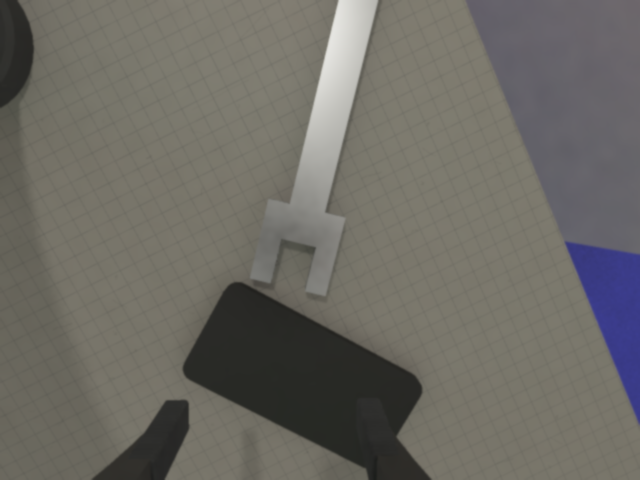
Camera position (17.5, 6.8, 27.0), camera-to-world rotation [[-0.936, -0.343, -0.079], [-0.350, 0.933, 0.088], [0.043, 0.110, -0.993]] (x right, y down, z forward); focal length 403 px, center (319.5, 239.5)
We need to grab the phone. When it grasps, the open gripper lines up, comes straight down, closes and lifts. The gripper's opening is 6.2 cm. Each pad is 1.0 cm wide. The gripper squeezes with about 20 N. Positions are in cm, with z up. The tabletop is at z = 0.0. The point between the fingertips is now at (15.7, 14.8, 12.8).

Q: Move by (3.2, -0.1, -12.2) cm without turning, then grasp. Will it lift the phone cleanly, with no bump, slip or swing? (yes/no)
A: no
